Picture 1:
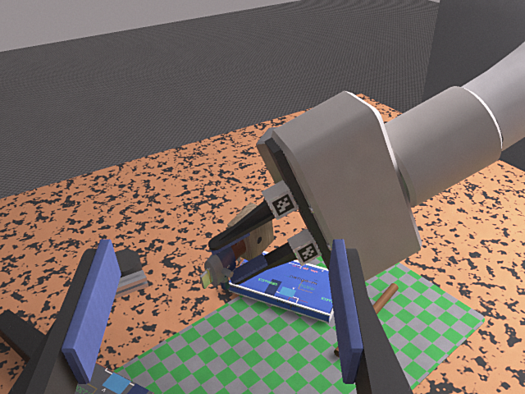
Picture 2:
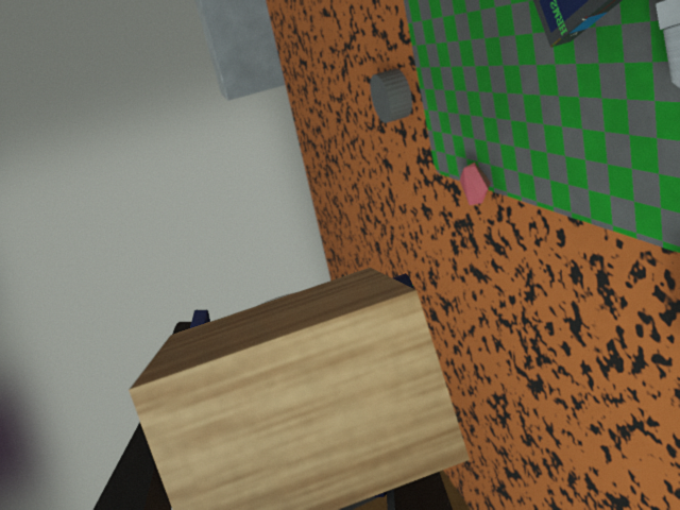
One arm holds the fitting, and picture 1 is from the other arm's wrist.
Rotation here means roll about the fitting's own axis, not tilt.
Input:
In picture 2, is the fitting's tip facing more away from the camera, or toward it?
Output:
away
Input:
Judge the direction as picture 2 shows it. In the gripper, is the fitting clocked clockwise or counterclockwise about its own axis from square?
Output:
counterclockwise
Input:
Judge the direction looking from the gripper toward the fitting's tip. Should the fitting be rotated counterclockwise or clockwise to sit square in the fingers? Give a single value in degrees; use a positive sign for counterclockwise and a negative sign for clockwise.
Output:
-18
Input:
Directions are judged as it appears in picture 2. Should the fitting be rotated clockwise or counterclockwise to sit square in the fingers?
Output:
clockwise
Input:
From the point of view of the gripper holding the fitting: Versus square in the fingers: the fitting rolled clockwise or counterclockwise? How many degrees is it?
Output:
counterclockwise, 18°
